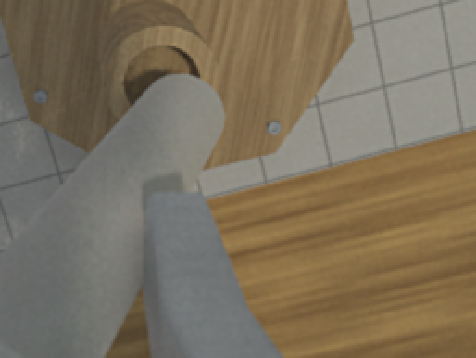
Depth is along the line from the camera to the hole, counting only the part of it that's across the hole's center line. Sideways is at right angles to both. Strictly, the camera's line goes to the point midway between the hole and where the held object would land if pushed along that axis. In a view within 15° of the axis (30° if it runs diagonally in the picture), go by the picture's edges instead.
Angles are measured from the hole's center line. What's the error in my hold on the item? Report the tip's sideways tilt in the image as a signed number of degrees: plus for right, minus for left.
19°
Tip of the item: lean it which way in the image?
Left
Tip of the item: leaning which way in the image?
Right
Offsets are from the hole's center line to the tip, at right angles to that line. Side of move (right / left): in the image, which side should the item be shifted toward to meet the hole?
Left
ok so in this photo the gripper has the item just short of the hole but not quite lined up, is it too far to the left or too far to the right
too far to the right
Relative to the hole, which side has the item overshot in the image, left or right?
Right
